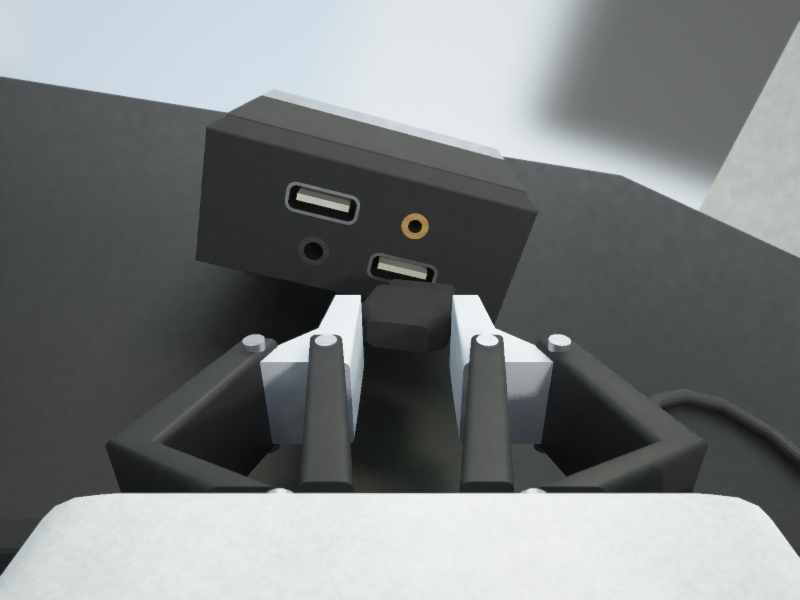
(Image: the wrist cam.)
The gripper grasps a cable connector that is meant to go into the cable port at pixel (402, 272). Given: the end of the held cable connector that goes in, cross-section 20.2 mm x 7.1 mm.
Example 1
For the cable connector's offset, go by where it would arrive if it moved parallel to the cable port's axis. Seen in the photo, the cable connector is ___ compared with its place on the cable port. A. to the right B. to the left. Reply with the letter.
A

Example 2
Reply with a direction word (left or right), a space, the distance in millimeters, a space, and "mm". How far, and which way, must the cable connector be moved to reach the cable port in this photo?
left 6.1 mm

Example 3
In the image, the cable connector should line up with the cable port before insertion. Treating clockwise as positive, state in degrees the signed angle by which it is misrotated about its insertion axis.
-14°

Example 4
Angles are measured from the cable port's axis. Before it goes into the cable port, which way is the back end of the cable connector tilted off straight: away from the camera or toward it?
The back end is tilted 4° toward the camera.

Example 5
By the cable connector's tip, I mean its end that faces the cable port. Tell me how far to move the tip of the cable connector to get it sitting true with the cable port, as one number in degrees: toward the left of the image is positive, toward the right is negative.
13°
